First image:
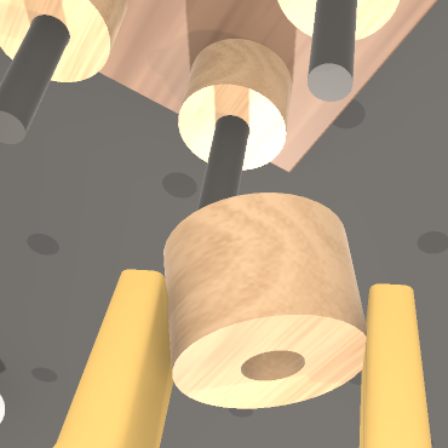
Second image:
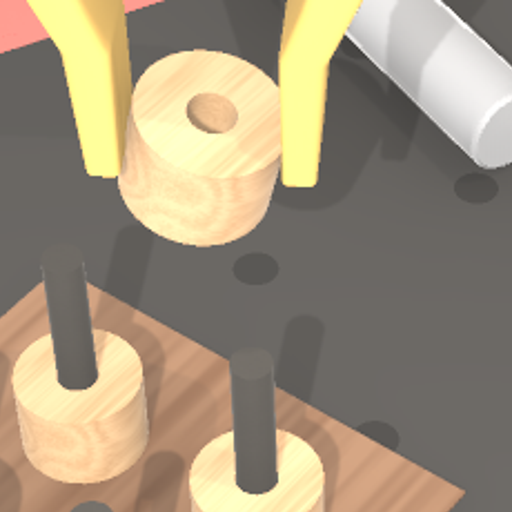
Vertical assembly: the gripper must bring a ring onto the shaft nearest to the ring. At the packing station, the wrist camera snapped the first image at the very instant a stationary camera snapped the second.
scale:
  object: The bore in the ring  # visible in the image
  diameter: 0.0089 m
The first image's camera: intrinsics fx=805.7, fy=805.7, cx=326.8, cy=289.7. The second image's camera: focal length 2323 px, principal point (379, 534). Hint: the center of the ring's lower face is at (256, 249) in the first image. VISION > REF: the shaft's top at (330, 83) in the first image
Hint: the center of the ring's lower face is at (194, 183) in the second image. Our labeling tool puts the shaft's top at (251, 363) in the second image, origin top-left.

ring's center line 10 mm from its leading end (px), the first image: (264, 306)
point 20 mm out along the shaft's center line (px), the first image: (324, 153)
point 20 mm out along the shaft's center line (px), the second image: (248, 289)
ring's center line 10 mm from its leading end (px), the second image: (203, 148)
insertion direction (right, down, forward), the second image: [-0.01, 0.62, 0.78]
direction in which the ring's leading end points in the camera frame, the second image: [-0.22, 0.48, 0.85]
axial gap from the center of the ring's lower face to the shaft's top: 44.2 mm
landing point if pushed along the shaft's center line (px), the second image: (206, 354)
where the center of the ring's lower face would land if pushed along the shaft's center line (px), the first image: (282, 73)
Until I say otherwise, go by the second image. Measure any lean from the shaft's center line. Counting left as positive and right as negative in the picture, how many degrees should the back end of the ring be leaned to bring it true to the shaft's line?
11°
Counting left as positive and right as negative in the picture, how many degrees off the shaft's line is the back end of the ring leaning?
-11°
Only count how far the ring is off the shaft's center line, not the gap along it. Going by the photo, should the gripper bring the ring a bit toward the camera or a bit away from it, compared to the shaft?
A bit toward the camera, 2.8 mm.
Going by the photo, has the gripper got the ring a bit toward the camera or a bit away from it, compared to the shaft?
A bit away from the camera, 2.8 mm.
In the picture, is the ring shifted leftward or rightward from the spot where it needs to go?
It's shifted leftward.
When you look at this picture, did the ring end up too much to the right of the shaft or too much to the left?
left
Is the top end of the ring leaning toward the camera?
Yes
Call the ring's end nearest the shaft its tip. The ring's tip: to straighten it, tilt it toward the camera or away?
Toward, by 10°.
